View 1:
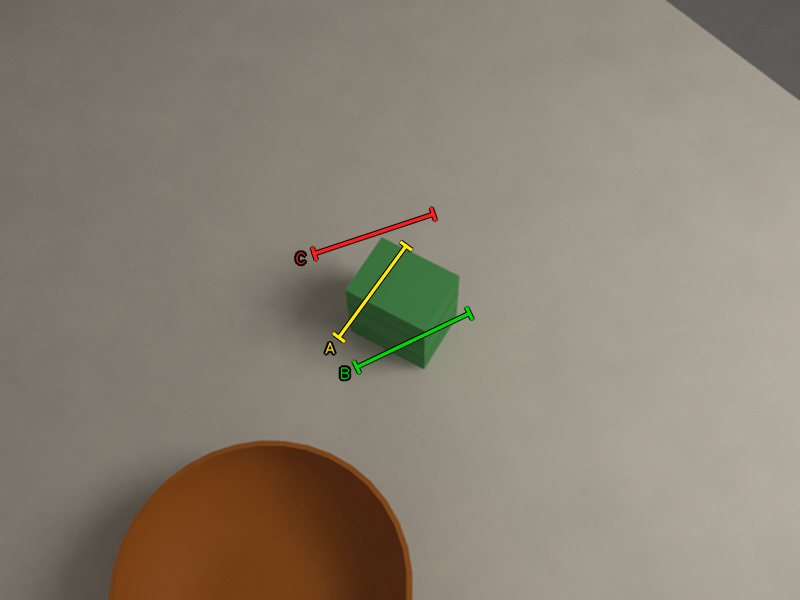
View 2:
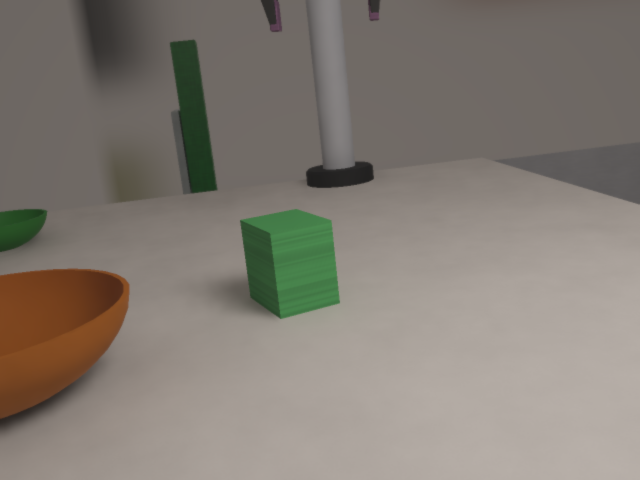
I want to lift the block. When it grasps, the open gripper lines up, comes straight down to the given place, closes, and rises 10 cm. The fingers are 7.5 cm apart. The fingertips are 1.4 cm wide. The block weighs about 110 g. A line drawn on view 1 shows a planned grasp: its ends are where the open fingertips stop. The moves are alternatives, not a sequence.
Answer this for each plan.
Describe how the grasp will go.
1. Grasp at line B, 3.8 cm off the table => It slips out as the fingers close.
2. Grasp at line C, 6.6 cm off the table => The fingers miss it, and close on air.
